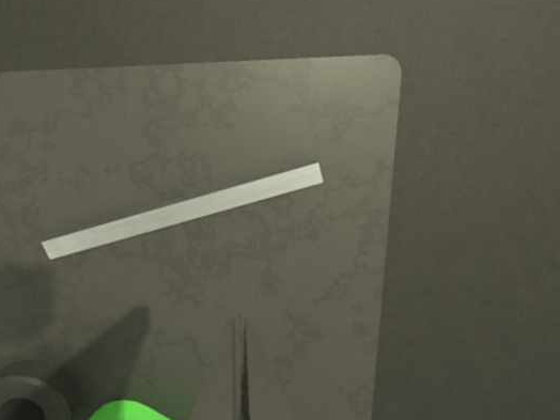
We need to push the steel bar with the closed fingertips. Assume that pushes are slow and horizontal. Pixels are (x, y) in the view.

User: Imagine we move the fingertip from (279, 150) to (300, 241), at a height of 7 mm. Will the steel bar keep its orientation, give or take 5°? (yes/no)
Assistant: no
